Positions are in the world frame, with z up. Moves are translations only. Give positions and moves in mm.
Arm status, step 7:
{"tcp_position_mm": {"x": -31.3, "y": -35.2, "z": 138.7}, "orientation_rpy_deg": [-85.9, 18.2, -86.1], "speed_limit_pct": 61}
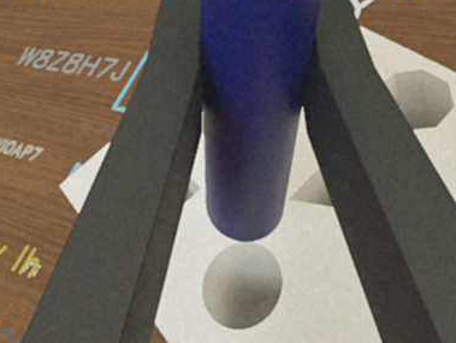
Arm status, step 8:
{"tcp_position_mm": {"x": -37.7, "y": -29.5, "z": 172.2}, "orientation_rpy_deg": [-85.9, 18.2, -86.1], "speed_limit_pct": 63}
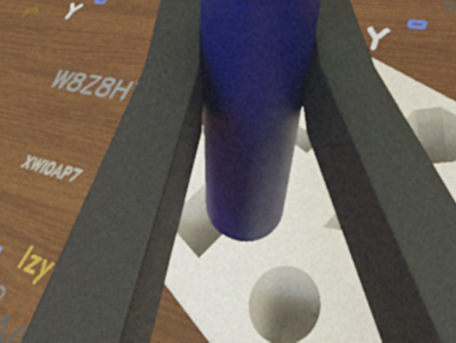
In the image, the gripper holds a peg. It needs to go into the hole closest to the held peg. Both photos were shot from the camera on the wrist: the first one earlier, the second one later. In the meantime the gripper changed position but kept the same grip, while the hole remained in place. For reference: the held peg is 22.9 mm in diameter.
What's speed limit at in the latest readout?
63%
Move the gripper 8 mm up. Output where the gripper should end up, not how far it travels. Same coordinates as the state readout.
{"x": -37.7, "y": -29.5, "z": 180.2}
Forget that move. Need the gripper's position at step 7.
{"x": -31.3, "y": -35.2, "z": 138.7}
